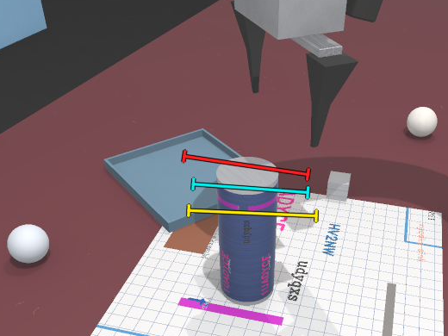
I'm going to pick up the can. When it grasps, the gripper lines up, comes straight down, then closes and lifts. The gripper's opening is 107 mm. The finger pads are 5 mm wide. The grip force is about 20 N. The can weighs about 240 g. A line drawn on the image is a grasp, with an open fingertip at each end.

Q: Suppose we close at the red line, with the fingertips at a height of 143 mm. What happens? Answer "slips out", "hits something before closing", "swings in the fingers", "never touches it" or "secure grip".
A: never touches it
